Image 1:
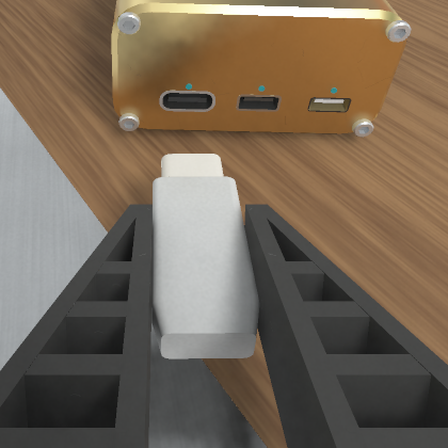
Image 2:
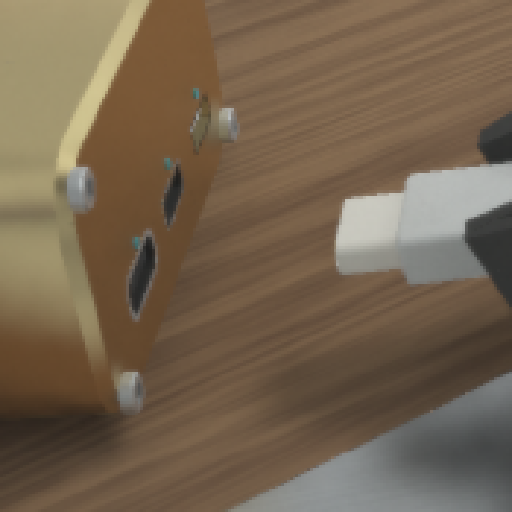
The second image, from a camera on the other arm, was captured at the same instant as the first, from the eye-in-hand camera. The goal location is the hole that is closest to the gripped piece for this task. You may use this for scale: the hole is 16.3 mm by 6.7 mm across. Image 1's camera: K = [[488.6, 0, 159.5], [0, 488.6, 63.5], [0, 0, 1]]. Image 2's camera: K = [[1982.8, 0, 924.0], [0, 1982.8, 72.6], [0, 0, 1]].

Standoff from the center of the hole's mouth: 32.7 mm
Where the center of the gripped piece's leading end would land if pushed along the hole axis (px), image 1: [185, 86]
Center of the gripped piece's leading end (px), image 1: [190, 161]
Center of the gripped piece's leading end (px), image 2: [343, 236]
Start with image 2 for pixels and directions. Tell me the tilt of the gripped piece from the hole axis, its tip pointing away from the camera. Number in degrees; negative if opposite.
+2
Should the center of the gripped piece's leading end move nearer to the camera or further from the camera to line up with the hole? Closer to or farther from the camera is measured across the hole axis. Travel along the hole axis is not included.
Further
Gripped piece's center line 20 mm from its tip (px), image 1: [196, 221]
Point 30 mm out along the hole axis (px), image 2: [332, 263]
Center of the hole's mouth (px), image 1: [187, 101]
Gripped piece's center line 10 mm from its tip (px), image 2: [405, 229]
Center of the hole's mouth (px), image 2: [142, 274]
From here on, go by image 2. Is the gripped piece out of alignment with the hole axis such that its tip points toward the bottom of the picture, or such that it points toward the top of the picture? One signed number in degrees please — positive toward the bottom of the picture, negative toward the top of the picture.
+4
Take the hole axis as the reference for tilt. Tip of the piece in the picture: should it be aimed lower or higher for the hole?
higher
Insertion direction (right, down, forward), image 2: [-0.99, 0.05, -0.10]
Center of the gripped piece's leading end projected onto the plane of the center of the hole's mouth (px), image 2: [133, 248]
